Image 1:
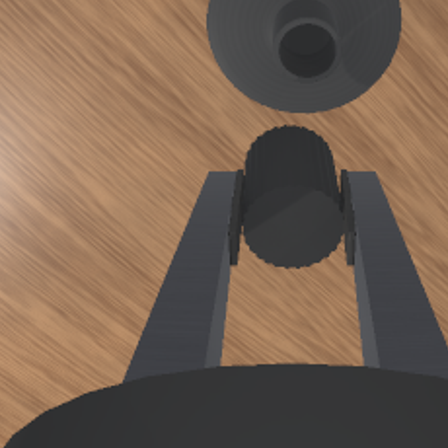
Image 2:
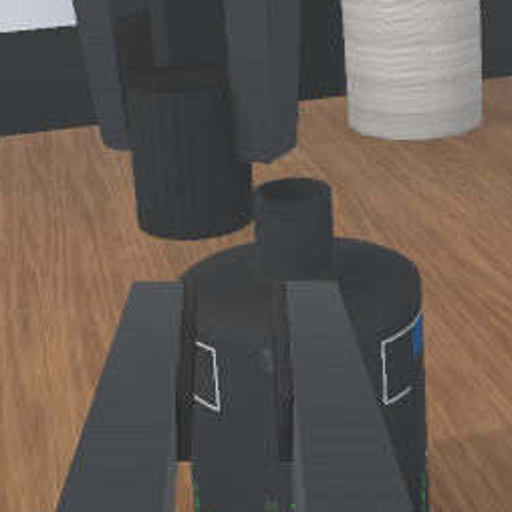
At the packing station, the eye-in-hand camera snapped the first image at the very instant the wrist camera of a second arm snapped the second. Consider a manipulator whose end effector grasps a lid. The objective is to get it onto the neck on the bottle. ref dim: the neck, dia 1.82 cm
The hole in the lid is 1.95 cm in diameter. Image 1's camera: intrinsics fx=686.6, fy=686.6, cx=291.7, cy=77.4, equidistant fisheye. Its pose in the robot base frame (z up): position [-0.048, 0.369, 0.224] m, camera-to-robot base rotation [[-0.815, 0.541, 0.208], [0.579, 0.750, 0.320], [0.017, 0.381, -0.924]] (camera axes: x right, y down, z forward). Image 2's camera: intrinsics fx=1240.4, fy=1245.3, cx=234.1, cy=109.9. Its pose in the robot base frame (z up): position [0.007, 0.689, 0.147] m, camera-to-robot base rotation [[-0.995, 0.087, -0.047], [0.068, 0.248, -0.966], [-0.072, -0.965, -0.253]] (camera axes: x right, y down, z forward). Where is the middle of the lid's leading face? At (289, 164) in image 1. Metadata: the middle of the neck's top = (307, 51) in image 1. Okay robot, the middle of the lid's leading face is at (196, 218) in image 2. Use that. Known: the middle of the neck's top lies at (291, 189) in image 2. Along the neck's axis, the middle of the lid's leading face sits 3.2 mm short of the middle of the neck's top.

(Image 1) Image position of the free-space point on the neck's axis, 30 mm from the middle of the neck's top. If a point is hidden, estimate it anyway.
(312, 98)
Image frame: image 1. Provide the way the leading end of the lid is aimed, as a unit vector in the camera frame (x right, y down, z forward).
[-0.04, -0.39, 0.92]
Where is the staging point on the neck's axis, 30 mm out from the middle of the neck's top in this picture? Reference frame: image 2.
(283, 59)
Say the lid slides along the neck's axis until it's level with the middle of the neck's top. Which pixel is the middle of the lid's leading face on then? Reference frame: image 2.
(197, 233)
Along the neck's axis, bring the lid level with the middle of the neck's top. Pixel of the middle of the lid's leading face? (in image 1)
(289, 158)
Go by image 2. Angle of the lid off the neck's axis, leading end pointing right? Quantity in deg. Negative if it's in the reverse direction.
-1
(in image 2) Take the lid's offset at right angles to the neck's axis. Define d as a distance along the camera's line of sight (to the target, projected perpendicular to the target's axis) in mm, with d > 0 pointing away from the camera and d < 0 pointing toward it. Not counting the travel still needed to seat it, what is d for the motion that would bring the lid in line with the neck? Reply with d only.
24.2
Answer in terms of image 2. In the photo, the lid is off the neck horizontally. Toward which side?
The left side
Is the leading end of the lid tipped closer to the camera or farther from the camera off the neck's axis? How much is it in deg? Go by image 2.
farther, 1°
